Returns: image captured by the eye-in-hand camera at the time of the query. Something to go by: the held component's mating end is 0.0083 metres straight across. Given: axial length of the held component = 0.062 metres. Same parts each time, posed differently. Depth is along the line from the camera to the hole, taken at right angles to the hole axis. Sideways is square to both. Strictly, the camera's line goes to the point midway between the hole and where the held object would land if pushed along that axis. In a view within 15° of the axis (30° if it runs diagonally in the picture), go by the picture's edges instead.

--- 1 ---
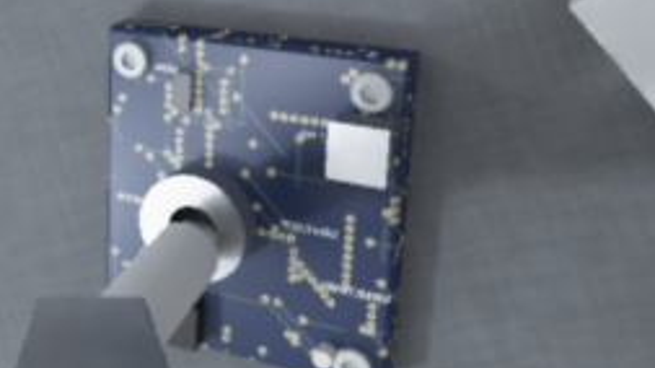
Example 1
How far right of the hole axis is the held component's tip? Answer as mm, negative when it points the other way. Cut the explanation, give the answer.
2.1

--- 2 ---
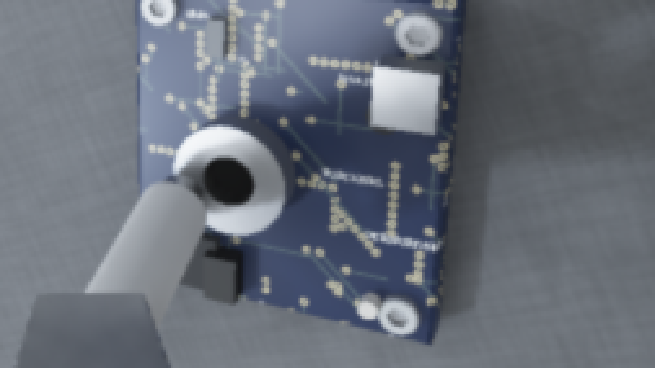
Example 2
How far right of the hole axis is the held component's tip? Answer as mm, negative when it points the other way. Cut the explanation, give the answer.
-4.5
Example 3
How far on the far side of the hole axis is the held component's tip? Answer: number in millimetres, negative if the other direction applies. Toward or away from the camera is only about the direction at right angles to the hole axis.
6.9

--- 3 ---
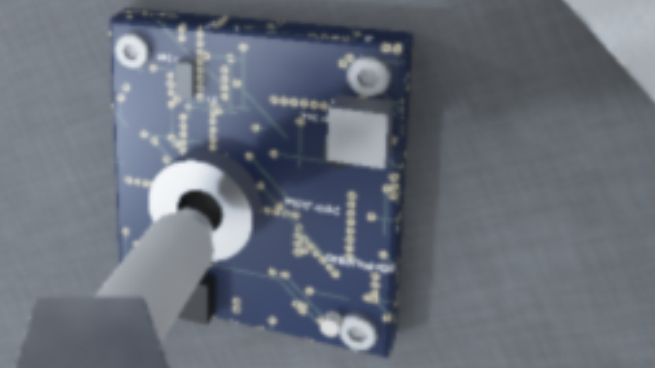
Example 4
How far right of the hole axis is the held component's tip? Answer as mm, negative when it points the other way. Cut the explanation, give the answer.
0.8
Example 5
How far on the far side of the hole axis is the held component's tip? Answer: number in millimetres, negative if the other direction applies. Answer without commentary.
-2.1

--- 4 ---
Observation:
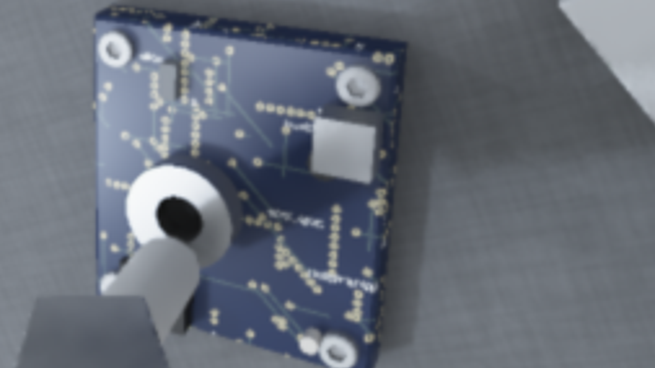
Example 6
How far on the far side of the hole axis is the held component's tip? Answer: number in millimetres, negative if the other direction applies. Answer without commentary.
6.1

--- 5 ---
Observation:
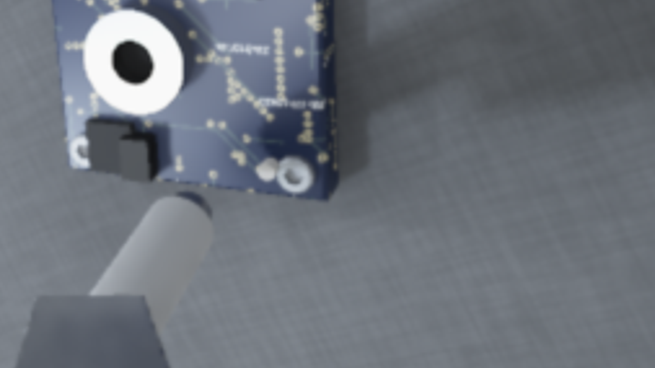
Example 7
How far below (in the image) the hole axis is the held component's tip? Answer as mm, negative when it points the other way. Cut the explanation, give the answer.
27.0
